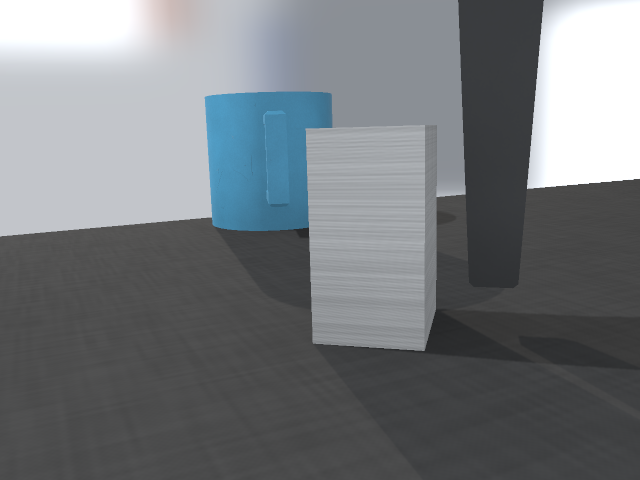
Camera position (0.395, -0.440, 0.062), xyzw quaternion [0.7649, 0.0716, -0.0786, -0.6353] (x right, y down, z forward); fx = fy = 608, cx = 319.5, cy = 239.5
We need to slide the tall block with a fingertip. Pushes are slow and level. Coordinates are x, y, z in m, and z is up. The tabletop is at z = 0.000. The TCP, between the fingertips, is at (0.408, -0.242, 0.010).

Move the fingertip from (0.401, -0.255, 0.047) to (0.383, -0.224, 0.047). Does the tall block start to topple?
No.
